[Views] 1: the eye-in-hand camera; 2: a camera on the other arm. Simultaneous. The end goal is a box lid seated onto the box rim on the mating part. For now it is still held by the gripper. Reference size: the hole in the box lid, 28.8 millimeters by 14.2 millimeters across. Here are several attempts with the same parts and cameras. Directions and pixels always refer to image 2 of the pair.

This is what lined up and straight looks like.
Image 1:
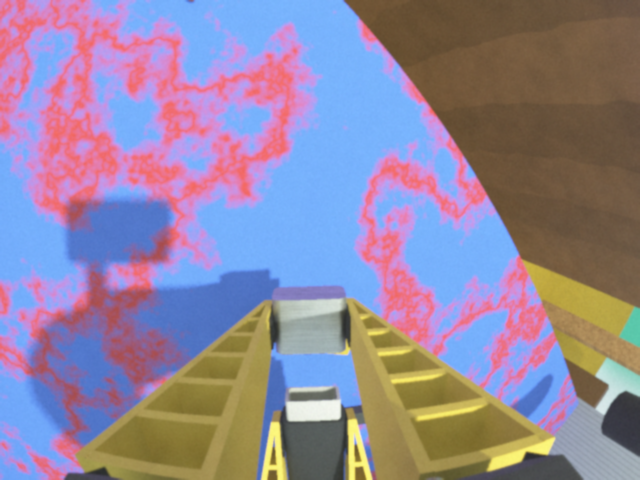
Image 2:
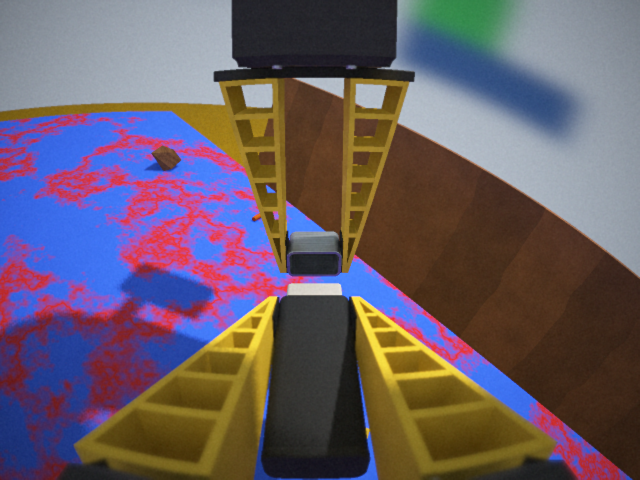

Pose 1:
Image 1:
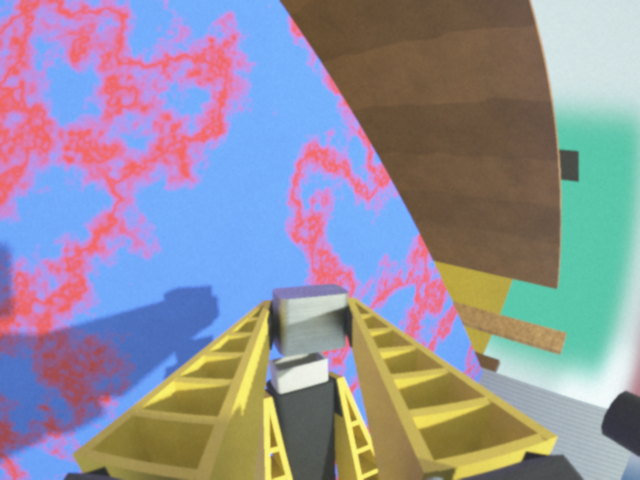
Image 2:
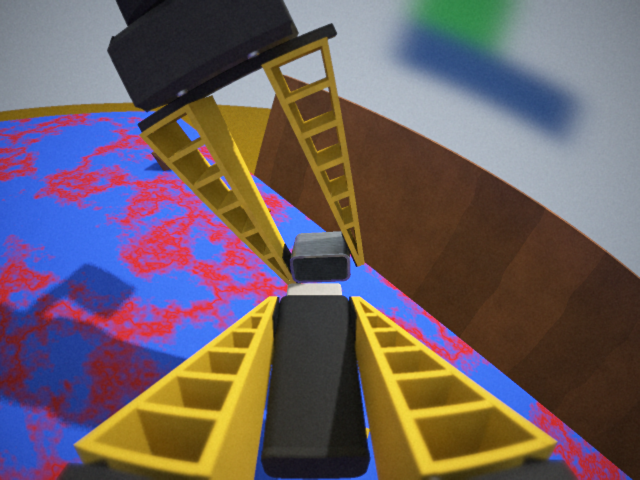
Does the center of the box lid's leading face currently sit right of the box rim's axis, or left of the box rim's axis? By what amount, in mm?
3 mm right

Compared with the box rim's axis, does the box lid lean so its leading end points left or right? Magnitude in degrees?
4° left

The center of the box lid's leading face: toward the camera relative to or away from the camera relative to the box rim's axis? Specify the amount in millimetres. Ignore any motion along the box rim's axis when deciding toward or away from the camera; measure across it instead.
8 mm toward

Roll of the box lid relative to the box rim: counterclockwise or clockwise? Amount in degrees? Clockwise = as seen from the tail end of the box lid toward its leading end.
5° clockwise
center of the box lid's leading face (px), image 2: x=320, y=269

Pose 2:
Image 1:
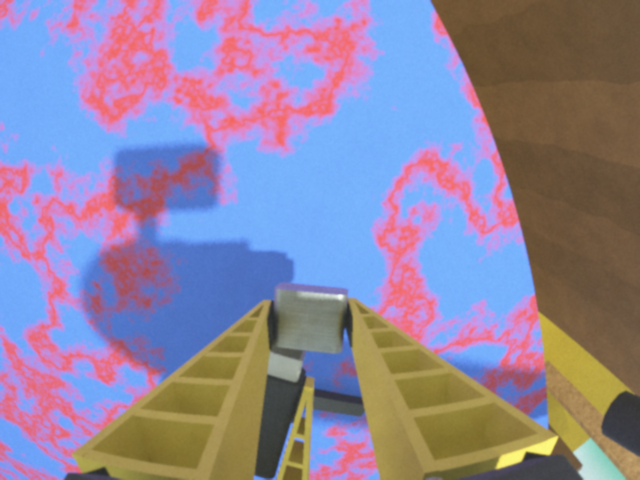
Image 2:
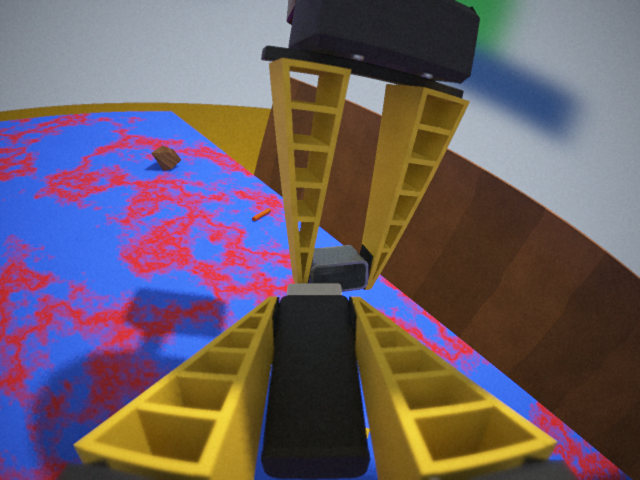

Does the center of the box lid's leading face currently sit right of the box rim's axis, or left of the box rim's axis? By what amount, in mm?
14 mm right

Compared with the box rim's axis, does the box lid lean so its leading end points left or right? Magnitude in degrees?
11° right

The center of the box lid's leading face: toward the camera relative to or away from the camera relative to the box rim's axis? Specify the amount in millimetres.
3 mm toward

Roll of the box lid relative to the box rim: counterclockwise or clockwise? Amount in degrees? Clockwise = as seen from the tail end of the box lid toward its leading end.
1° clockwise
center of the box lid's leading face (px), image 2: x=340, y=278

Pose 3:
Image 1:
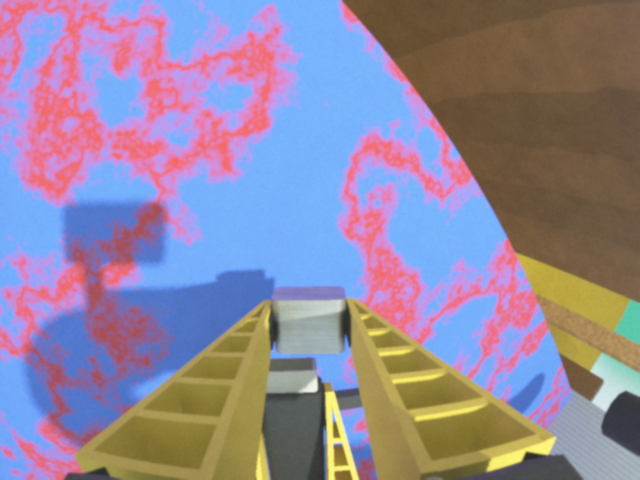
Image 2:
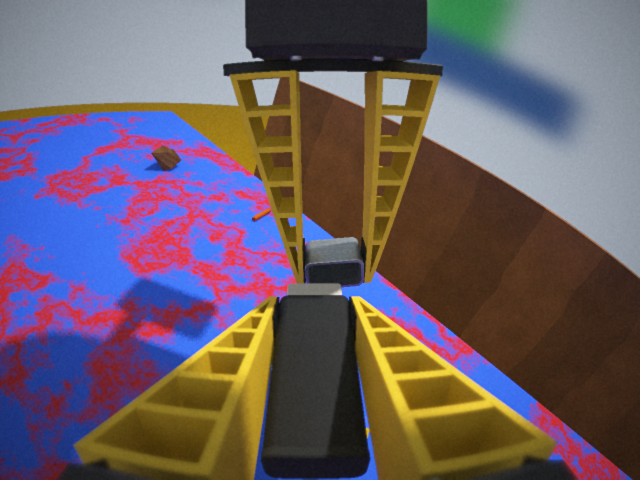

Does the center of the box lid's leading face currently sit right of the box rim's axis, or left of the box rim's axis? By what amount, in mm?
11 mm right

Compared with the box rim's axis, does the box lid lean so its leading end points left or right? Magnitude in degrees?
0°

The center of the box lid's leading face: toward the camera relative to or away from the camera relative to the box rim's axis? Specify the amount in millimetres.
3 mm toward

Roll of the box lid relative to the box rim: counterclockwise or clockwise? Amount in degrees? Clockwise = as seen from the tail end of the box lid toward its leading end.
5° clockwise
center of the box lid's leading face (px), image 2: x=334, y=275
